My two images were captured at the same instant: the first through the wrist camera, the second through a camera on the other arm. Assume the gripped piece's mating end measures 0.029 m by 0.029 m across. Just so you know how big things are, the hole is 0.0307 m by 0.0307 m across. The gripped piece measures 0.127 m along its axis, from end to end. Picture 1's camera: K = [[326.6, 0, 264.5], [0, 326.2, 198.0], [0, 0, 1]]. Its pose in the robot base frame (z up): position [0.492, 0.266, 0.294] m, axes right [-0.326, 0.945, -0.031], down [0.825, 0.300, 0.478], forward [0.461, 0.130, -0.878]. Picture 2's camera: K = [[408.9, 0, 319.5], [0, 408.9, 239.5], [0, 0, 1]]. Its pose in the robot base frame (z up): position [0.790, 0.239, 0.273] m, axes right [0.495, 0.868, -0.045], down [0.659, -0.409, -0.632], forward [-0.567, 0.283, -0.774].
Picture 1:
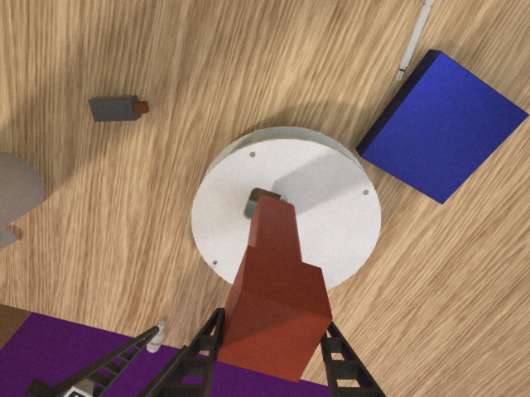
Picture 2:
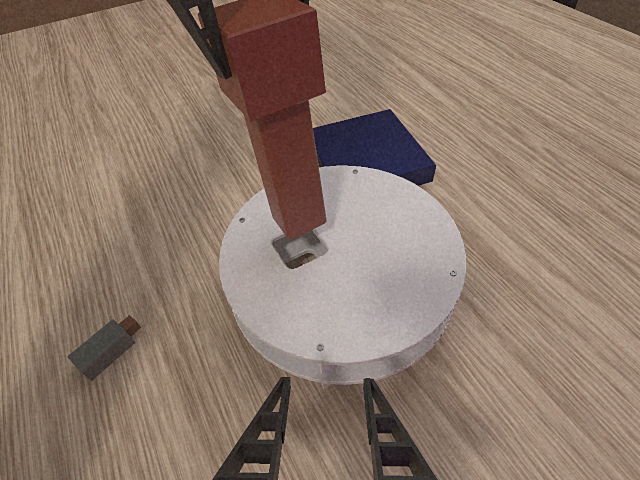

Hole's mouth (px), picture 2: (299, 245)
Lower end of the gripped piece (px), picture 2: (299, 218)
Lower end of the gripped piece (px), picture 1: (272, 215)
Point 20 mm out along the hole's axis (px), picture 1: (264, 220)
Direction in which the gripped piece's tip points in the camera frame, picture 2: [0.12, 0.68, 0.72]

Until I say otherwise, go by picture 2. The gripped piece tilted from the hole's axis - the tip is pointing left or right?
Right

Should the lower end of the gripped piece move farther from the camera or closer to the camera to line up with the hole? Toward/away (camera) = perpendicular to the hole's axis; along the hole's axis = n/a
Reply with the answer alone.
Closer

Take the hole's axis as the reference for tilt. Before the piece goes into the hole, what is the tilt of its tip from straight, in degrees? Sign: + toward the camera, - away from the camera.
+5°

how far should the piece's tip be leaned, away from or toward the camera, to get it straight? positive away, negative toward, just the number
+5°
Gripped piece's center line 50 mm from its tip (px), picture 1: (272, 248)
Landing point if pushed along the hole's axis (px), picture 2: (301, 236)
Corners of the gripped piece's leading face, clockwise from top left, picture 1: (261, 193), (296, 205), (283, 236), (249, 225)

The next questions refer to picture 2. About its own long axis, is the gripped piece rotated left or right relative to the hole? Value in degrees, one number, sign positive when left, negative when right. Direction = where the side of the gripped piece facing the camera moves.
0
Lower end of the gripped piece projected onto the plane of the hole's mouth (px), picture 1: (272, 203)
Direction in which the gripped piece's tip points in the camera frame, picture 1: [0.03, -0.38, 0.92]

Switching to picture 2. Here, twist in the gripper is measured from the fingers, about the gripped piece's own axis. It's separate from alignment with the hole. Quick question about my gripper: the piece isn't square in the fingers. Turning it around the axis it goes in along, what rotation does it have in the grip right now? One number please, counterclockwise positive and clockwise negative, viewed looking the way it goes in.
-19°

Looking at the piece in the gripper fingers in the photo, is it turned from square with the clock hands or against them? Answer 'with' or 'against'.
with

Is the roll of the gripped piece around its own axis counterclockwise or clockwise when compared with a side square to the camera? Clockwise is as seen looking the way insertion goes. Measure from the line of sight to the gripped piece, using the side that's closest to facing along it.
Counterclockwise
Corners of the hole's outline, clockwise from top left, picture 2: (269, 239), (308, 221), (330, 250), (289, 270)
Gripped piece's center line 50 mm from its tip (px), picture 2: (285, 155)
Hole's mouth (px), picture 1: (265, 207)

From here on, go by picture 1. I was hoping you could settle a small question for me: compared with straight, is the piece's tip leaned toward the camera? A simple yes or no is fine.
No
